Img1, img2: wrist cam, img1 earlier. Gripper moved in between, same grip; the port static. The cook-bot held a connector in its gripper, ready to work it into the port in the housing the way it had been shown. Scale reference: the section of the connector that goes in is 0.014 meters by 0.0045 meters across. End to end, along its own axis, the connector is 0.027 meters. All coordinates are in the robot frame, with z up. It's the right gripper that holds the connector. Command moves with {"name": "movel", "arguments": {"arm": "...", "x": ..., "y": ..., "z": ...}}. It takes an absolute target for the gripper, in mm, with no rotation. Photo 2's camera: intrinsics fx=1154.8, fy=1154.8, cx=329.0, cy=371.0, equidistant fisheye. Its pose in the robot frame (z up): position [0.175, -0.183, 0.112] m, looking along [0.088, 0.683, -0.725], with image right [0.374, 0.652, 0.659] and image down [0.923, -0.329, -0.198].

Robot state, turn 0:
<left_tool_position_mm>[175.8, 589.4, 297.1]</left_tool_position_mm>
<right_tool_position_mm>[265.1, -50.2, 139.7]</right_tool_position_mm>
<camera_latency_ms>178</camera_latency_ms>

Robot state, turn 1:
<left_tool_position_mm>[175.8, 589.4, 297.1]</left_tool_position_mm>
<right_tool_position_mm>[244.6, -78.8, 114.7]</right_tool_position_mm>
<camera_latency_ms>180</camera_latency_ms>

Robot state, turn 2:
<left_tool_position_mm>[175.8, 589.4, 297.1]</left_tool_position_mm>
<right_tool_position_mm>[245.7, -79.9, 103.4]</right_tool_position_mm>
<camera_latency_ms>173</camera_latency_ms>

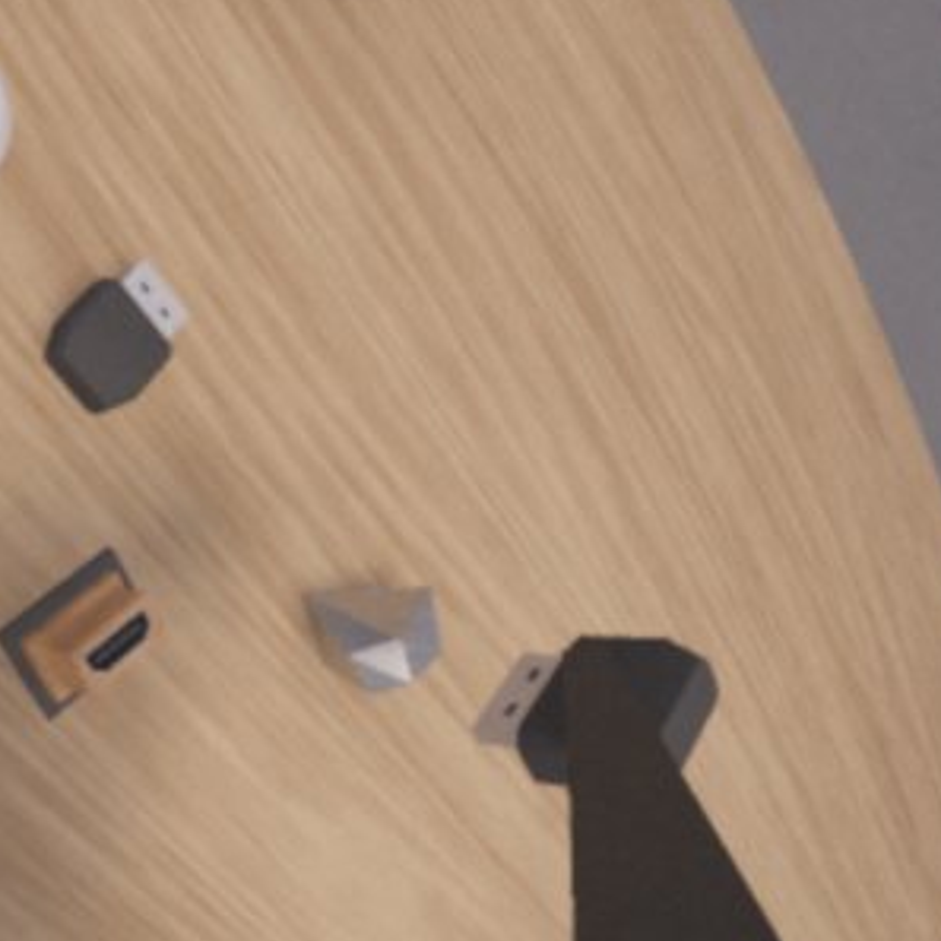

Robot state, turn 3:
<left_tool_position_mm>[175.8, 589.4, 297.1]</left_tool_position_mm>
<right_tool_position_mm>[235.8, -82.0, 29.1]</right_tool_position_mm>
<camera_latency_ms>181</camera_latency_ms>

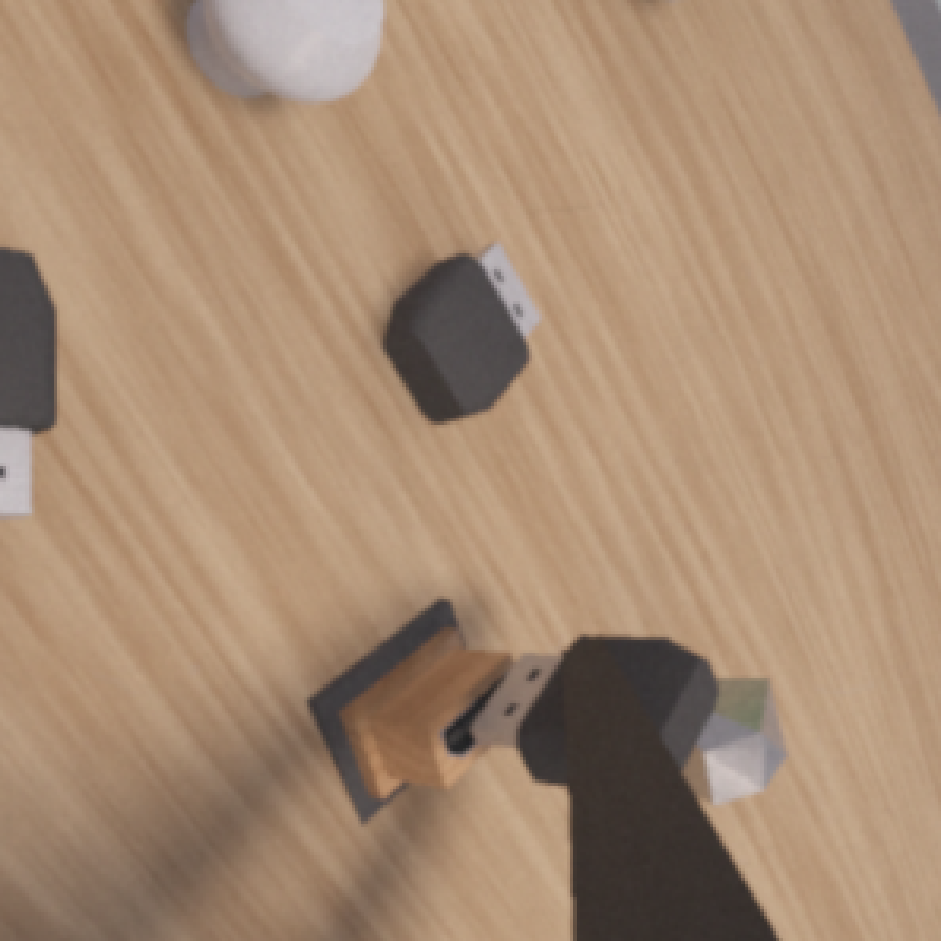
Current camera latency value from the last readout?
181 ms
